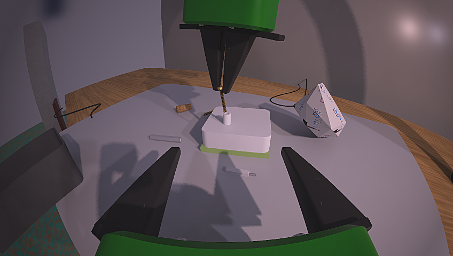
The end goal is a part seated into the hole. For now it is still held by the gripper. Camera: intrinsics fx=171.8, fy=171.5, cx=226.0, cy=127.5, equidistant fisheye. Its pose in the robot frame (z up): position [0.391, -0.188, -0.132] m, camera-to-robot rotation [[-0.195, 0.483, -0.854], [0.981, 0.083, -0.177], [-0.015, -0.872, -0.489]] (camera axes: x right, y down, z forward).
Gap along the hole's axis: 4 mm

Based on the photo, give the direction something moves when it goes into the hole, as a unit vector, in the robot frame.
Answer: [0.00, 0.00, -1.00]

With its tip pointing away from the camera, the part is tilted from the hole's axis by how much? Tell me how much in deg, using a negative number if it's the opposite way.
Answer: -7.6

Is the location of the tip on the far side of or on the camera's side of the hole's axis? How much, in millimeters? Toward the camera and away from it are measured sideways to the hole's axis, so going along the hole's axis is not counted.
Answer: Unclear from this view: probably between 10 mm to the camera's side and 3 mm to the far side. A closer look or another angle would help.

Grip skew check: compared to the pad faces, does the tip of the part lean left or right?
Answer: Right
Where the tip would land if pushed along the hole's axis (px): (225, 114)

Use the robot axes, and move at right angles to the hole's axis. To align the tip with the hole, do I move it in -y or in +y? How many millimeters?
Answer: 1 mm +y

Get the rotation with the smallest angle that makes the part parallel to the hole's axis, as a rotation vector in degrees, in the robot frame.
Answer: [-11, 5, 0]

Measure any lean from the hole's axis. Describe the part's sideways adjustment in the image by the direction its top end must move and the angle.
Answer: Right, 9.4°

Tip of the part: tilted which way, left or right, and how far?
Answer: 9.4° to the right
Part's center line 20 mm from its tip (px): (222, 95)
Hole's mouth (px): (226, 113)
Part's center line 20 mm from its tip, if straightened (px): (224, 96)
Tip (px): (225, 112)
